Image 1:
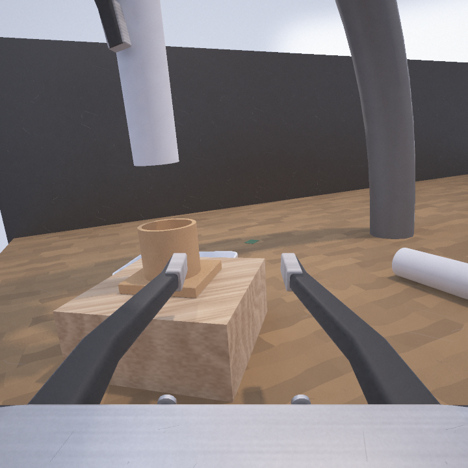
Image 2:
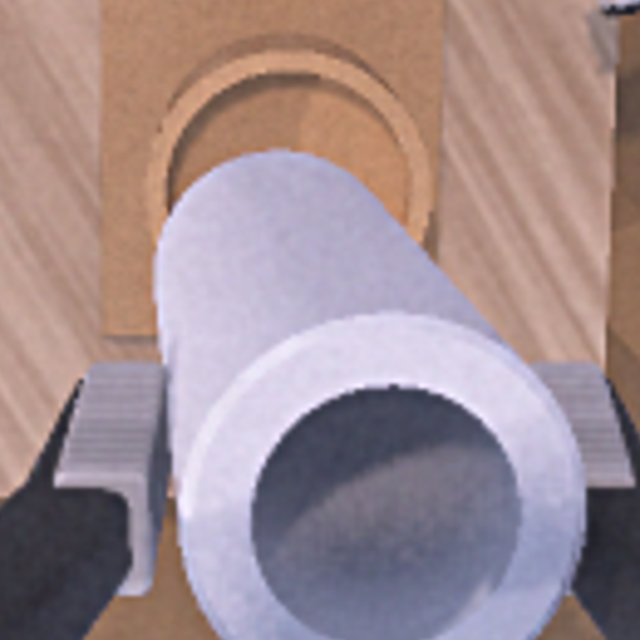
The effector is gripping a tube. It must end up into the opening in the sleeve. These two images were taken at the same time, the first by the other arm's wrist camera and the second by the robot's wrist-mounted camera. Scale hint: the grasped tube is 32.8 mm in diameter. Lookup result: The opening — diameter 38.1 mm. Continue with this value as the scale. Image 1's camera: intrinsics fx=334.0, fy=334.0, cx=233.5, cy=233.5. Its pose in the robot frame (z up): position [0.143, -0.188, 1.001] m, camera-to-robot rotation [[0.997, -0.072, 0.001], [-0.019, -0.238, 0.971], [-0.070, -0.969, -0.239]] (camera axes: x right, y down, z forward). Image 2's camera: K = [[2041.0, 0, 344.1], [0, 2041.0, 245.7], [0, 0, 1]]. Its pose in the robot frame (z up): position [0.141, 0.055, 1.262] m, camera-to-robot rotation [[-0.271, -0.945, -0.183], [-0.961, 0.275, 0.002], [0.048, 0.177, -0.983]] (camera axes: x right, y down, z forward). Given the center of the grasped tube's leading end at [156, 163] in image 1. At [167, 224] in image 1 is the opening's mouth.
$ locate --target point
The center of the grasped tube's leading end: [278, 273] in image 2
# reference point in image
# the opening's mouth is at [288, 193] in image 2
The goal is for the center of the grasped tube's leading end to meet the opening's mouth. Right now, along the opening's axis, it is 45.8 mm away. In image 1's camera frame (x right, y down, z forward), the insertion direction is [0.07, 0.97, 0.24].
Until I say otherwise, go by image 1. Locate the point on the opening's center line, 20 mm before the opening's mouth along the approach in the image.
[164, 198]
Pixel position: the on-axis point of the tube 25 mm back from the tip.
[151, 127]
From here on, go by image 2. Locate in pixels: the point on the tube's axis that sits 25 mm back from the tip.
[294, 309]
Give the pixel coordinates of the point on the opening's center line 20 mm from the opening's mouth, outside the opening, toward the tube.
[291, 214]
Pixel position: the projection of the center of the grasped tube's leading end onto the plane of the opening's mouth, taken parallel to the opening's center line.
[273, 217]
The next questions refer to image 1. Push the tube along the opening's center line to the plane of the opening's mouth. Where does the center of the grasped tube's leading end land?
[164, 223]
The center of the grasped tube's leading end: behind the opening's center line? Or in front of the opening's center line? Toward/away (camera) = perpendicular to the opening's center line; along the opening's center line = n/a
behind
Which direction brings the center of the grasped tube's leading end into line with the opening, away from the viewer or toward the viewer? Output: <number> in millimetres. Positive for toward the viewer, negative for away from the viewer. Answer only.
3.8
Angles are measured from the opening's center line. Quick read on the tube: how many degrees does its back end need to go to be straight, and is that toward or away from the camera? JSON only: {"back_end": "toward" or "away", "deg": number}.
{"back_end": "away", "deg": 4}
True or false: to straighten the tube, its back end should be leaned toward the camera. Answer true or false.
false
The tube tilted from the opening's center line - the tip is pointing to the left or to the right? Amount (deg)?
1 deg right
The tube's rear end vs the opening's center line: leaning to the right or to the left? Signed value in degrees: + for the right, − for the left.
-1
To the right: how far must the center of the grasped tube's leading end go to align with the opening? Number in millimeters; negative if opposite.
2.1
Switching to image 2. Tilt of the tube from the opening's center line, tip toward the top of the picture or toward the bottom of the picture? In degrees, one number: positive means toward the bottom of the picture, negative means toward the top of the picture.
1
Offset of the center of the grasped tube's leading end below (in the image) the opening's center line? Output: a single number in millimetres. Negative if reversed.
3.7
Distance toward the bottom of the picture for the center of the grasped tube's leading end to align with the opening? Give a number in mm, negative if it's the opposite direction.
-3.7
